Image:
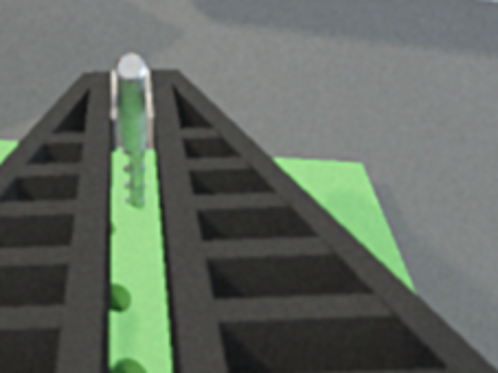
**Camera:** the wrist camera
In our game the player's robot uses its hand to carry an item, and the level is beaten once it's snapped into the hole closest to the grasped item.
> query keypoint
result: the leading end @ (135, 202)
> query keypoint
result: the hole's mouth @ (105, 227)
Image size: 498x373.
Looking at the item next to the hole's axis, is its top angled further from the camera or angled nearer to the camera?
nearer

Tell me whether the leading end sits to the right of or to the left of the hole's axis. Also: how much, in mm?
3.0 mm right

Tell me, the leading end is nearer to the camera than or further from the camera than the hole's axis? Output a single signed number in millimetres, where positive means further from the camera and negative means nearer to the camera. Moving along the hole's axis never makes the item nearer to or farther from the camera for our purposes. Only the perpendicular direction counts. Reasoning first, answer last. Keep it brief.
Leading end at (135, 202), hole at (105, 227)
Gap along the axis ≈ 10.6 mm
Pushed straight in, it lands at (118, 238)
Its miss has a component of 4.0 px nearer to the camera
Scale that way ≈ 4.49 px/mm
Offset = 4.0 / 4.49 = 0.9 mm
Answer: -0.9

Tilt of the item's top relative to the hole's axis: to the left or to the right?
left

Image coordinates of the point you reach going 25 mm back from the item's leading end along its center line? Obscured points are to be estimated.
(133, 159)

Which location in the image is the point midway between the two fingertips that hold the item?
(131, 85)

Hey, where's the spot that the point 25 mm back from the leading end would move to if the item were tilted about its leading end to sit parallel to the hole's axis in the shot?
(179, 107)

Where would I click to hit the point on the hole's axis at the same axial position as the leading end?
(121, 191)

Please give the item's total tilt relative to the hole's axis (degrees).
28

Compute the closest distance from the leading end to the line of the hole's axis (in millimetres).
3.1
